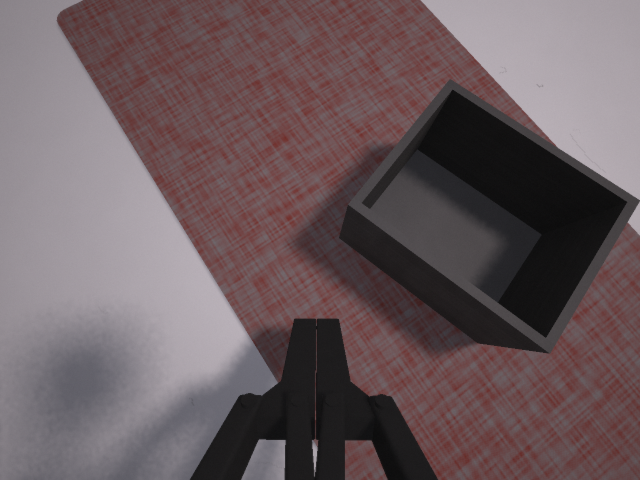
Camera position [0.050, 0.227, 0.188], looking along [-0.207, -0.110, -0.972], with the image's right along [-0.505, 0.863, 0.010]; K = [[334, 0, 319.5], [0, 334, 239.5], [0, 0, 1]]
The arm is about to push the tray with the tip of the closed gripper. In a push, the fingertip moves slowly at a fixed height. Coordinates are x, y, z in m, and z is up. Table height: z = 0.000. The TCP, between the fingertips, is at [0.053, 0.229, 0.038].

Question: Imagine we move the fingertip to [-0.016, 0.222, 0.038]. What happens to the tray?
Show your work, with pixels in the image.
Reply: The push goes from [316, 328] to [376, 192].
In the image, it goes mostly up.
The center of mass is at [460, 225]. Projected to the push's height, it's at [473, 216].
The push's line passes left of the center of mass.
Pushing up, left of the center of mass, turns it clockwise.
Answer: It slides, and turns clockwise by about 20° (seen from above).

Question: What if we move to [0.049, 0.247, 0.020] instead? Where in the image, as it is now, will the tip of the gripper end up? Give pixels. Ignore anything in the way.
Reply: [352, 338]

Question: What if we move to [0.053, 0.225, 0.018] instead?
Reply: [309, 323]

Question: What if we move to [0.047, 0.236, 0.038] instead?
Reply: [337, 323]

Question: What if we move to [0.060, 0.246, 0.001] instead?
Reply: [337, 355]

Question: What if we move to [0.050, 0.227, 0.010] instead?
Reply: [317, 319]

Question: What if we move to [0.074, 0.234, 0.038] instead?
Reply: [300, 379]
